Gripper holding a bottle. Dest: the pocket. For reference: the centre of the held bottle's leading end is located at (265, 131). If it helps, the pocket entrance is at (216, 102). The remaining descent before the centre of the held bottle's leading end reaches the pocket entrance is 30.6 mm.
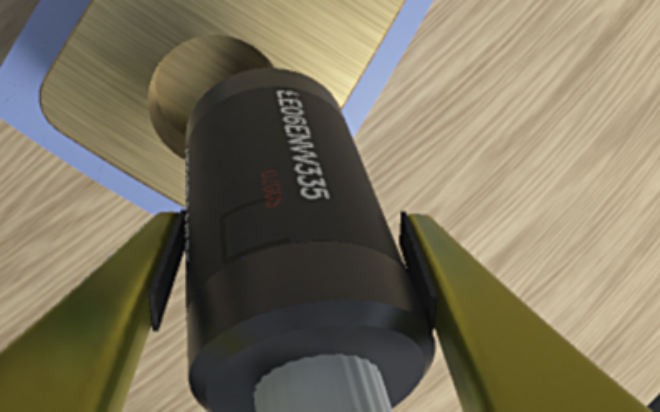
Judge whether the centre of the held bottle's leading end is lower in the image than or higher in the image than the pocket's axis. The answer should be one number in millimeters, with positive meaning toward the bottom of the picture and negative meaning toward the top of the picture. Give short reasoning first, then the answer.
Leading end at (265, 131), pocket at (216, 102)
Gap along the axis ≈ 30.6 mm
Pushed straight in, it lands at (252, 105)
Its miss has a component of 2.6 px toward the bottom of the picture
Scale that way ≈ 4.02 px/mm
Offset = 2.6 / 4.02 = 0.6 mm
So: 0.6

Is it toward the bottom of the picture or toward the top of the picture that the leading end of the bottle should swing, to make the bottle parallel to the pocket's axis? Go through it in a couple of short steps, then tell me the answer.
Leading end at (265, 131)
50 mm back along its center line: (305, 334)
If it were straight, that would be at (310, 218)
The difference has a component of 127.8 px toward the bottom of the picture
At about 6.89 px/mm, that's 127.8 / 6.89 = 18.5 mm
Its rear end leans asin(18.5 / 50) = 22° that way, so its leading end points toward the top of the picture
So: Down

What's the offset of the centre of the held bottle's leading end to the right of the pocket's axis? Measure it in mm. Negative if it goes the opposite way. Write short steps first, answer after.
Leading end at (265, 131), pocket at (216, 102)
Gap along the axis ≈ 30.6 mm
Pushed straight in, it lands at (252, 105)
Its miss has a component of 35.8 px right
Scale that way ≈ 4.12 px/mm
Offset = 35.8 / 4.12 = 8.7 mm
So: 8.7
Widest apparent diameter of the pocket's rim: 137 px
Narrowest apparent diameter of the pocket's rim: 132 px
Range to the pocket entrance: 15.3 cm
